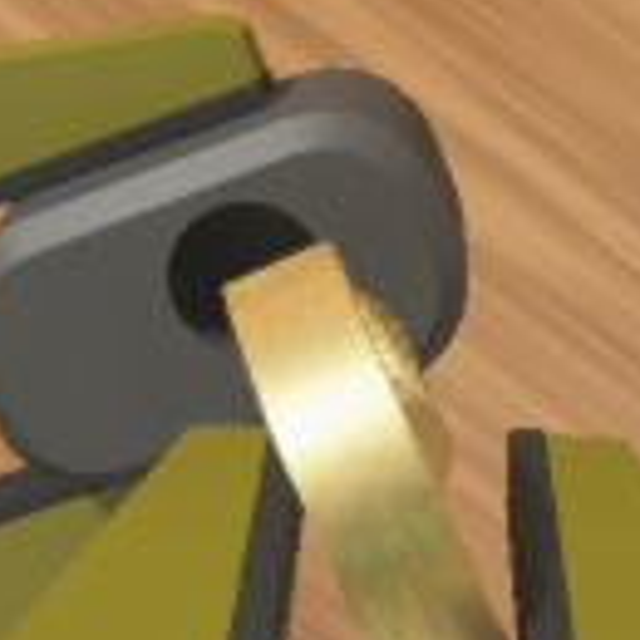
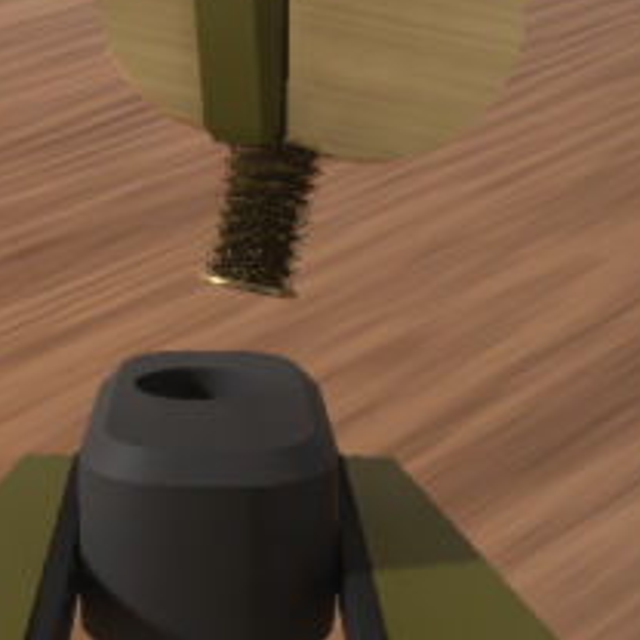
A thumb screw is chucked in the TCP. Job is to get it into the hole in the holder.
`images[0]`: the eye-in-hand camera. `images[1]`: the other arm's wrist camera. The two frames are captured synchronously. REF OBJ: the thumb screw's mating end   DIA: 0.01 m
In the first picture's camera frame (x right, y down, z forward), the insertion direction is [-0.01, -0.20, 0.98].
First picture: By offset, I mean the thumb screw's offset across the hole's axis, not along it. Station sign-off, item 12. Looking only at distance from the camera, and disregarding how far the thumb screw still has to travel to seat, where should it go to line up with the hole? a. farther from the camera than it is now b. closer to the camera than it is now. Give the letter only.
b
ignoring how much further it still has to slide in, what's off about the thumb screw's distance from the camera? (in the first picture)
it's too far
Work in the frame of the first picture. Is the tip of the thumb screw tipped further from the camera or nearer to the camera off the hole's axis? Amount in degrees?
Nearer, 4°
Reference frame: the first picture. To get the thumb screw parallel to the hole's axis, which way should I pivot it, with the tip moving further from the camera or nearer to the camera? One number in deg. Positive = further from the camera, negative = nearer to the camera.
4
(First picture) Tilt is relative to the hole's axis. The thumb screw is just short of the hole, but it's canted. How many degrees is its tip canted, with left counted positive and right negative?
+14°
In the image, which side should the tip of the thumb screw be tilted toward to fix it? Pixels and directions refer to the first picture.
Right
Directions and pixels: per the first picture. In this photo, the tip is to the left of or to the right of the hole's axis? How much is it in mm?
Right, 6.4 mm
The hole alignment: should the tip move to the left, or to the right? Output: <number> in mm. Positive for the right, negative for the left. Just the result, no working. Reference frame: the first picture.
-6.4
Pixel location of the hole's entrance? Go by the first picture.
[246, 278]
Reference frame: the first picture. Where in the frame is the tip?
[329, 354]
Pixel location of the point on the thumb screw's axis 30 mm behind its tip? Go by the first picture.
[434, 618]
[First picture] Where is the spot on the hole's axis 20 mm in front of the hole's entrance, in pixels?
[217, 385]
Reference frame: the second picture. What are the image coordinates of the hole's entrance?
[194, 382]
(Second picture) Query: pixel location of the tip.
[246, 290]
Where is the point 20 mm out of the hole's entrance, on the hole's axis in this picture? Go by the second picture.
[195, 160]
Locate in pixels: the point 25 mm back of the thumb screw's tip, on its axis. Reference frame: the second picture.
[301, 25]
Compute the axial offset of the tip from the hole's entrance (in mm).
7.6 mm
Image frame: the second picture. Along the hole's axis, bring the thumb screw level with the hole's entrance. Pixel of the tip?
[245, 370]
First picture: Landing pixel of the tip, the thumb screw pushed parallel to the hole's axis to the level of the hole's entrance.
[334, 315]
